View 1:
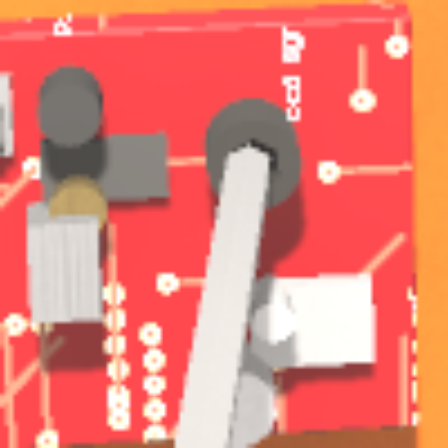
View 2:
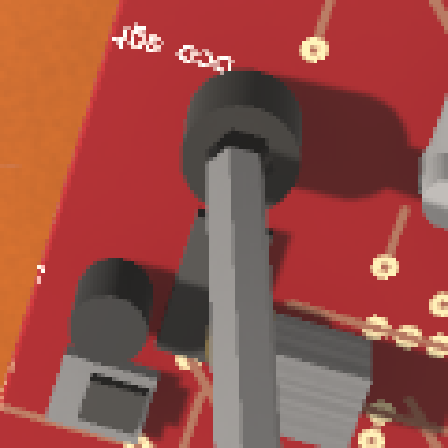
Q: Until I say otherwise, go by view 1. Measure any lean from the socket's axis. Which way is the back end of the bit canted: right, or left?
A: It's canted left.
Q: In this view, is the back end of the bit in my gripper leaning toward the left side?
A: Yes
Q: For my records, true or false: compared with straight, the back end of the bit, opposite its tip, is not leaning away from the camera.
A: False
